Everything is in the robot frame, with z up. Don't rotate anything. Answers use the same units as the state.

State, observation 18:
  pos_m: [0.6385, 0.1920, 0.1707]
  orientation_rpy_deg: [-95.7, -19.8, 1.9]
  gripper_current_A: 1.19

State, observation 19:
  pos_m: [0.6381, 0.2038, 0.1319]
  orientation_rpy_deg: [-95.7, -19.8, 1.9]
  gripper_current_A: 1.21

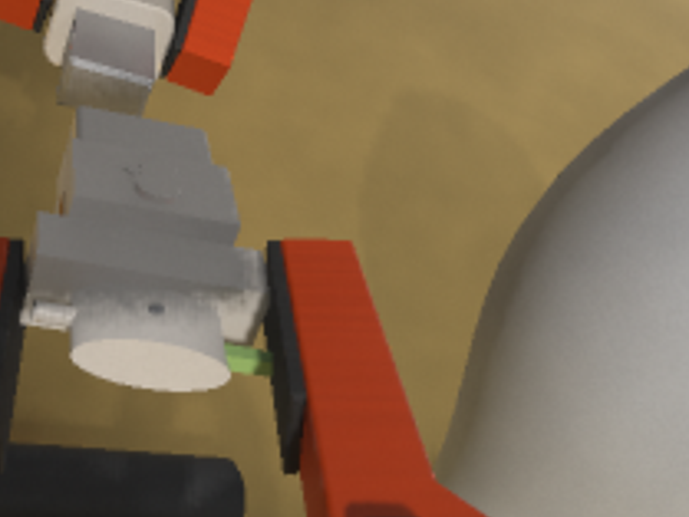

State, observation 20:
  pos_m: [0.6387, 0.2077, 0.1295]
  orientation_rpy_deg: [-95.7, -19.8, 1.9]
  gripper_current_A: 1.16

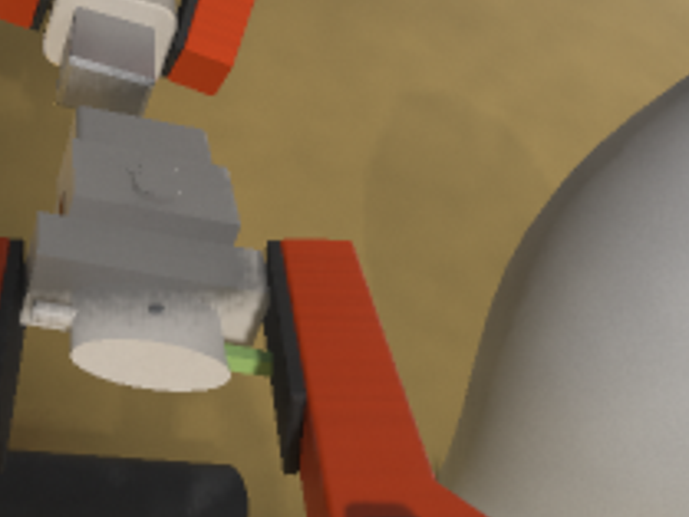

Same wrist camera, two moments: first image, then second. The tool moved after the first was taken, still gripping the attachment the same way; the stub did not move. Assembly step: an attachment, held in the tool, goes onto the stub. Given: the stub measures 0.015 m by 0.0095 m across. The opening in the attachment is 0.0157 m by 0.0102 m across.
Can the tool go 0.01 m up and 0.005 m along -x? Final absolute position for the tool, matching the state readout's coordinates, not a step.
[0.6337, 0.2077, 0.1395]
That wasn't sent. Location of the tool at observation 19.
[0.6381, 0.2038, 0.1319]
